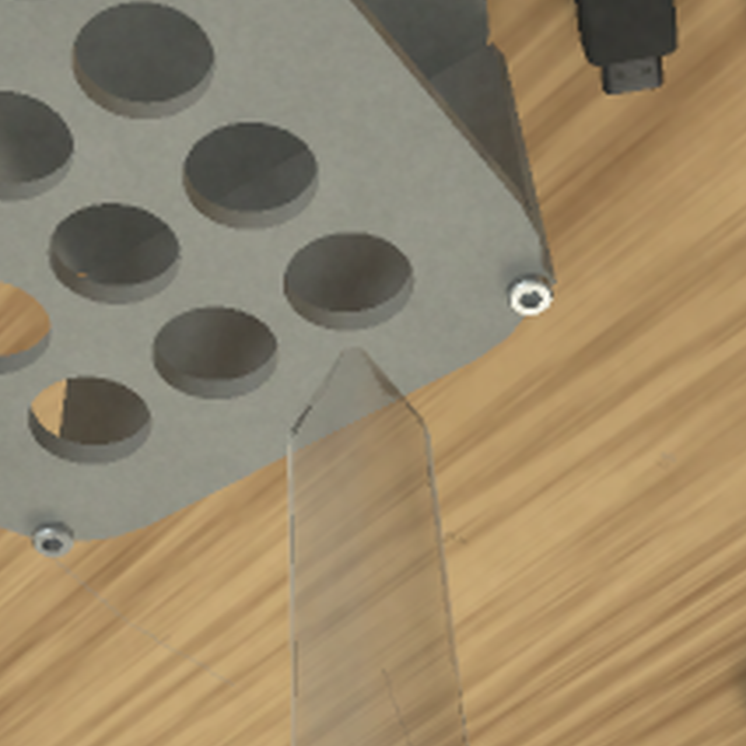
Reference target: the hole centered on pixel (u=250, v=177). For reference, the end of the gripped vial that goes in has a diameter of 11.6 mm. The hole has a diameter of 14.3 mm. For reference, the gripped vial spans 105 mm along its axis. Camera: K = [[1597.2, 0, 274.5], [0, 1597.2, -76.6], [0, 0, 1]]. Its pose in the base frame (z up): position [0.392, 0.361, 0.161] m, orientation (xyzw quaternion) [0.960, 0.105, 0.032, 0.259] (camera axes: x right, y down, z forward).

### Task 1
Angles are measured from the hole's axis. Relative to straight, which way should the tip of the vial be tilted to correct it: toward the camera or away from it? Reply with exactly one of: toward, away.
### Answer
toward
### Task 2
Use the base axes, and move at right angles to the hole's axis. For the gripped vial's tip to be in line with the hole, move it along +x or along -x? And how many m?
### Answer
0.0081 m -x
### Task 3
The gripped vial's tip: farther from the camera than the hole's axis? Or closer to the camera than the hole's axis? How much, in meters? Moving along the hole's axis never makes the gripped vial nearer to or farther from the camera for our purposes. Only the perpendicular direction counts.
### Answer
0.0036 m closer
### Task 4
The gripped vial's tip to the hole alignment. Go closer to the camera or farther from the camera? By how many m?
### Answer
0.0036 m farther
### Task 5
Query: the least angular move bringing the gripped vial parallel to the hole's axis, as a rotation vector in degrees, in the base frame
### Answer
[5, 2, 0]
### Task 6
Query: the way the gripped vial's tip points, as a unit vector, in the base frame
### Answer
[0.03, -0.09, -1.00]
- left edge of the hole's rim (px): (182, 179)
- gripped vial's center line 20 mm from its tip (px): (365, 537)
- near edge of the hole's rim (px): (248, 122)
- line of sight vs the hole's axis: 39°
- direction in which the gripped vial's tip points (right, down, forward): [0.00, -0.42, 0.91]
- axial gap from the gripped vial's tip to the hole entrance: 0.0297 m
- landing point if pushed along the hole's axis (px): (339, 147)
